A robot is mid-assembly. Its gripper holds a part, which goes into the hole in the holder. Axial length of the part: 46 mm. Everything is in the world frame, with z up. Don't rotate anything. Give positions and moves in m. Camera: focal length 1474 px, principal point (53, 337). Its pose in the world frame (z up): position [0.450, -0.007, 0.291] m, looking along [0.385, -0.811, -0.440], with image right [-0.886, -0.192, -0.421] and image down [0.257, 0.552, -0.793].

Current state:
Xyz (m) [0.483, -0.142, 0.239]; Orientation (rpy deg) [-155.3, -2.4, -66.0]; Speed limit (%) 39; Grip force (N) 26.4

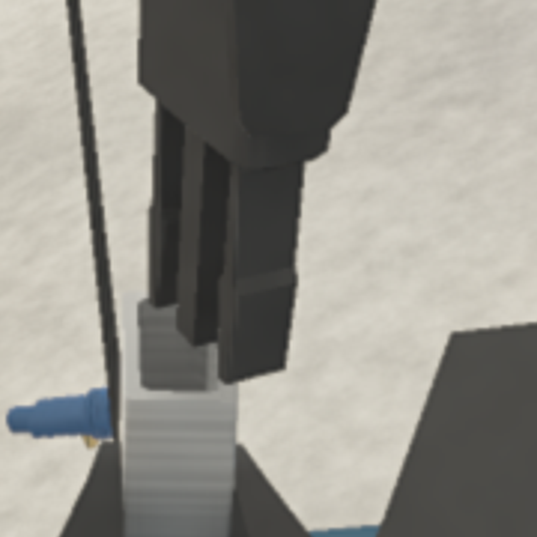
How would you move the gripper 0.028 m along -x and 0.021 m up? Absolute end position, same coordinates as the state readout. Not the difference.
[0.455, -0.142, 0.260]

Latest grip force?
26.4 N

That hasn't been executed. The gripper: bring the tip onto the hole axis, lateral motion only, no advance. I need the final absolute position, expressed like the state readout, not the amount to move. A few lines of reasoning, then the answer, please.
Now at [0.483, -0.142, 0.239]
Move by [0.004, 0.001, 0.002]
x: 0.483 + 0.004 = 0.487
y: -0.142 + 0.001 = -0.141
z: 0.239 + 0.002 = 0.241
=> [0.487, -0.141, 0.241]
